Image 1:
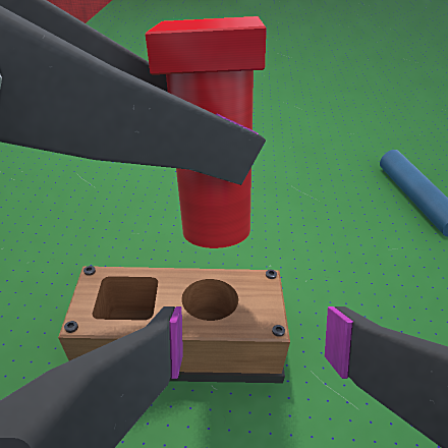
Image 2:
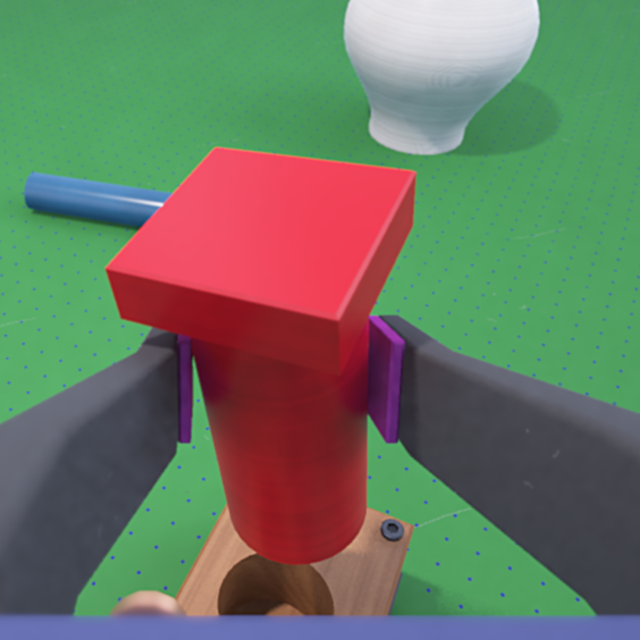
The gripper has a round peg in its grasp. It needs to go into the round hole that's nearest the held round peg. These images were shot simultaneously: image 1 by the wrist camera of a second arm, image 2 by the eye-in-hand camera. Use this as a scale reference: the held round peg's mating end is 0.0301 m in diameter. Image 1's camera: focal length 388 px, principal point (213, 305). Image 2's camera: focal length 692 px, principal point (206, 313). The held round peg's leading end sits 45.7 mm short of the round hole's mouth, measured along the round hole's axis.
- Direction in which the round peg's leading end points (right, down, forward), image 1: [0.04, 0.76, 0.65]
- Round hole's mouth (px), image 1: (210, 298)

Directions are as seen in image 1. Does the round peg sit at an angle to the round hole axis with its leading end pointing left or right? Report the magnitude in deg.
Right, 4 degrees

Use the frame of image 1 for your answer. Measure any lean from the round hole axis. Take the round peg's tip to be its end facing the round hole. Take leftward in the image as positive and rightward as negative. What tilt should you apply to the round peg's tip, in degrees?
4°
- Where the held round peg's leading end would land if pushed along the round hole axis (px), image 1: (214, 299)
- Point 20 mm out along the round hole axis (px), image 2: (281, 566)

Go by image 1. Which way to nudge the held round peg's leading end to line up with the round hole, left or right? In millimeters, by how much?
Left, 2.3 mm

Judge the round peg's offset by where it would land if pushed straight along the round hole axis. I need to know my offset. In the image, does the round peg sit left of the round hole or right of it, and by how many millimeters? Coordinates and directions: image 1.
Right of it, 2.3 mm
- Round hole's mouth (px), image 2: (275, 604)

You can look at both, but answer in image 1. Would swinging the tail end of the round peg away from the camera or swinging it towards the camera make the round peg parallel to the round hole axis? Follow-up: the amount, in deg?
Towards, 8 degrees
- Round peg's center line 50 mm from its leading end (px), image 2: (278, 336)
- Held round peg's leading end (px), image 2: (296, 500)
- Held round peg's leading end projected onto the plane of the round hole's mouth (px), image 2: (281, 598)
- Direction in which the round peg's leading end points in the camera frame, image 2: [0.15, 0.74, 0.66]
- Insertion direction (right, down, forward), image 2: [0.00, 0.74, 0.67]

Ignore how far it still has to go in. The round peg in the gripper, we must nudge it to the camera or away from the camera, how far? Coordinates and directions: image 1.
Away from the camera, 0.7 mm.

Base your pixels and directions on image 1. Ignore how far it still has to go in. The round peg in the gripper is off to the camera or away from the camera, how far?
To the camera, 0.7 mm.
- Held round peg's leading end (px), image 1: (216, 230)
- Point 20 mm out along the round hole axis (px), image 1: (210, 271)

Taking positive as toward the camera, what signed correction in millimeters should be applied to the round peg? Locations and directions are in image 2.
+2.0 mm

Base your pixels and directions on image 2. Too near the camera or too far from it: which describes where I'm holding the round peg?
Too far from it.
